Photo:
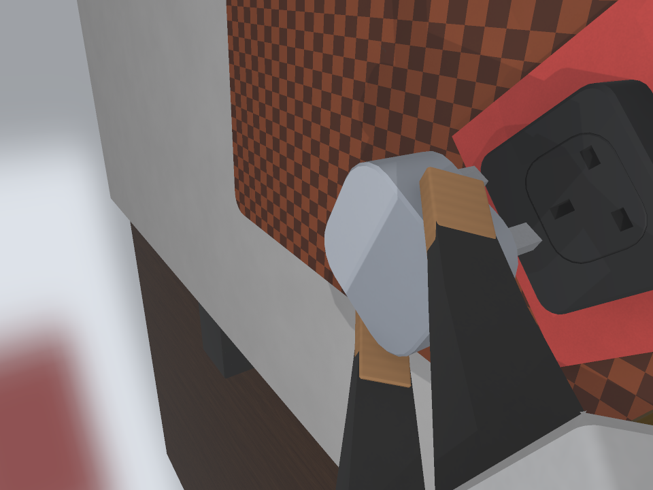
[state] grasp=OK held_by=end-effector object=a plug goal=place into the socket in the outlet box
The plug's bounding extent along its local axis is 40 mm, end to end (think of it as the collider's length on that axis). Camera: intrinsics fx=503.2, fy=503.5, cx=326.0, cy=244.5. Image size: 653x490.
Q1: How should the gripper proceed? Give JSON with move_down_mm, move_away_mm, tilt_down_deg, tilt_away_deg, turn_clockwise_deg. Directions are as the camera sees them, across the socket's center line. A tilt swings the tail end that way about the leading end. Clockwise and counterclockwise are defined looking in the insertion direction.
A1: {"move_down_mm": 0.0, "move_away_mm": 0.0, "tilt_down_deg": 0, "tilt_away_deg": 0, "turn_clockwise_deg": 20}
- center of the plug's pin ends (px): (486, 228)
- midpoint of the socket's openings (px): (580, 200)
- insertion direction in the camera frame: [0.83, -0.22, 0.51]
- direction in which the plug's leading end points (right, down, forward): [0.83, -0.22, 0.51]
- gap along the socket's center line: 47 mm
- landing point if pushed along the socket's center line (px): (580, 200)
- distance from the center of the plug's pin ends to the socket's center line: 0 mm
